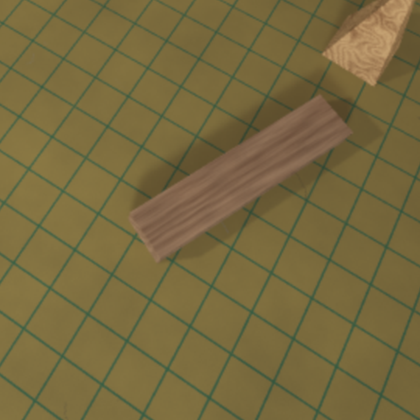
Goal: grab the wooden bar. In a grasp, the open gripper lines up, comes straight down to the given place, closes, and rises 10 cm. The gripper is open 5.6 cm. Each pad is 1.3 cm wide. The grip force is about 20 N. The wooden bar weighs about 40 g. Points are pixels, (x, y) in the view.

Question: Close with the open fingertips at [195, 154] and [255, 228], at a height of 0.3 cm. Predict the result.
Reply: It's held firmly, and lifts cleanly.
